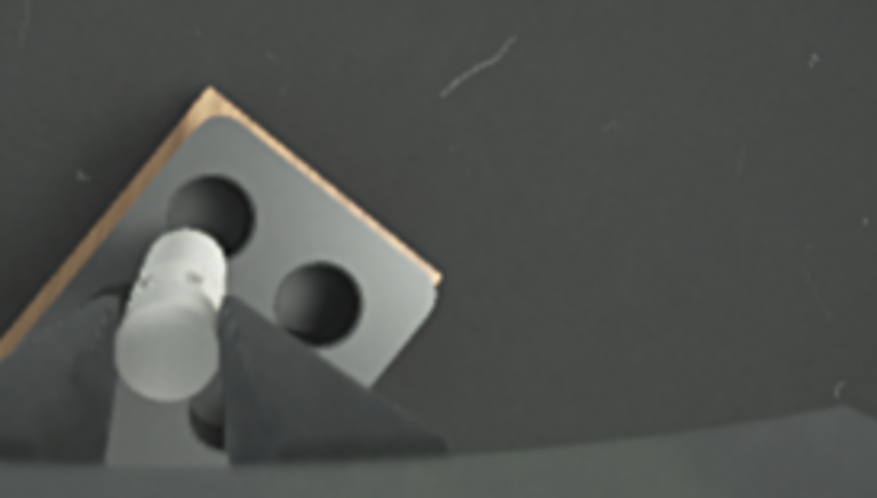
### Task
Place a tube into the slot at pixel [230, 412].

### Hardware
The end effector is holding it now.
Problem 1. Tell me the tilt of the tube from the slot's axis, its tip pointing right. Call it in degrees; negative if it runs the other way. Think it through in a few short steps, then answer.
Tip at [185, 267]
50 mm back along its center line: [169, 336]
If it were straight, that would be at [188, 288]
The difference has a component of 18.6 px left
At about 5.77 px/mm, that's 18.6 / 5.77 = 3.2 mm
Its tail end leans asin(3.2 / 50) = 4° that way, so its tip points right
Answer: +4
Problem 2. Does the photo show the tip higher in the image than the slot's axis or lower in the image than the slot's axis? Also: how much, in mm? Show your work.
Tip at [185, 267], slot at [230, 412]
Gap along the axis ≈ 8.9 mm
Pushed straight in, it lands at [185, 264]
Its miss has a component of 149.2 px up in the image
Scale that way ≈ 4.18 px/mm
Offset = 149.2 / 4.18 = 35.7 mm
Answer: higher, 35.7 mm
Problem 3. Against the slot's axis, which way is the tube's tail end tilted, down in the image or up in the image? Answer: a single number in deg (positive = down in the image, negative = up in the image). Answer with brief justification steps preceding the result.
Tip at [185, 267]
50 mm back along its center line: [169, 336]
If it were straight, that would be at [188, 288]
The difference has a component of 49.0 px down in the image
At about 5.68 px/mm, that's 49.0 / 5.68 = 8.6 mm
Its tail end leans asin(8.6 / 50) = 10° that way, so its tip points up in the image
Answer: +10
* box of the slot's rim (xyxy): [188, 372, 272, 452]
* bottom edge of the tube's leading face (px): [185, 300]
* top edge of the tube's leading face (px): [185, 233]
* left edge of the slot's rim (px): [188, 413]
